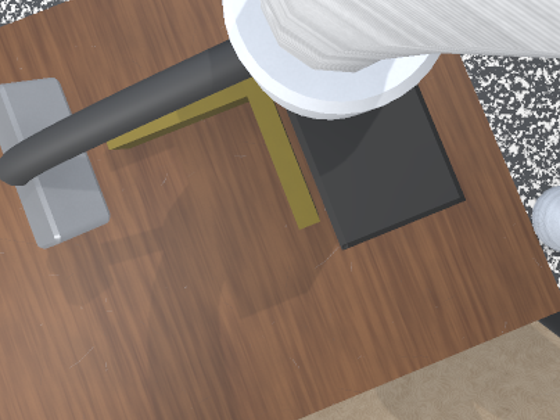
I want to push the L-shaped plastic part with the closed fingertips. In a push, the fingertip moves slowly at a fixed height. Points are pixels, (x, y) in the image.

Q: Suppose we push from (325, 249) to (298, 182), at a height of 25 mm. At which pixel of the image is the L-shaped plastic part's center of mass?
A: (233, 131)

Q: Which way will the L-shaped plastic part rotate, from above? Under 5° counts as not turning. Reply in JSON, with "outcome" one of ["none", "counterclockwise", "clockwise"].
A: {"outcome": "counterclockwise"}
